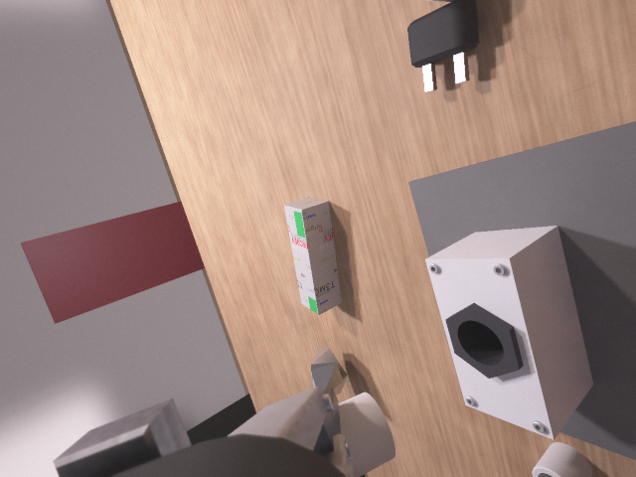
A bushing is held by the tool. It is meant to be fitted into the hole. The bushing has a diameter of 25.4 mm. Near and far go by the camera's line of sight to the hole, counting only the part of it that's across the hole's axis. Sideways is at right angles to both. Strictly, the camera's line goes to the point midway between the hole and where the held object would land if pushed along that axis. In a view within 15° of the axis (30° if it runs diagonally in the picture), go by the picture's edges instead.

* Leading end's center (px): (377, 424)
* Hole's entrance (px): (479, 342)
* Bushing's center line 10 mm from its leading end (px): (355, 435)
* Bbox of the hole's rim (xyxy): [457, 320, 503, 365]
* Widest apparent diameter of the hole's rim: 55 px
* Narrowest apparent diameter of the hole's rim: 34 px
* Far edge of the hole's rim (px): (467, 353)
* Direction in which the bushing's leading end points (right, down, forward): [0.91, -0.25, 0.32]
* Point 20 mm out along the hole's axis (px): (457, 361)
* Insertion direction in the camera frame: [0.80, -0.31, 0.52]
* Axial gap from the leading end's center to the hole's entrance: 80.6 mm
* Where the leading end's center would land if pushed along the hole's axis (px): (485, 333)
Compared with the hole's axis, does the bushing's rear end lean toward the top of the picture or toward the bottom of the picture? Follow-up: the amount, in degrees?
12 degrees up
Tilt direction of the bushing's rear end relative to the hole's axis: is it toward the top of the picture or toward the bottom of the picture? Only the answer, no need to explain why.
Up
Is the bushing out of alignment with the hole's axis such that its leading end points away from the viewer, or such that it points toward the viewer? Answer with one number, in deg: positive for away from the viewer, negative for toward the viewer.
-7
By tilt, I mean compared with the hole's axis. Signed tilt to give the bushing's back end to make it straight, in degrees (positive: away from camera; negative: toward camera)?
-7°
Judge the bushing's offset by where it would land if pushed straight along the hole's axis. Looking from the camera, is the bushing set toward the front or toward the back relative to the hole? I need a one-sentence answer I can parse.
It is set toward the front.
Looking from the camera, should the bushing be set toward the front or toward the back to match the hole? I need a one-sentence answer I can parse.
It should be set toward the back.
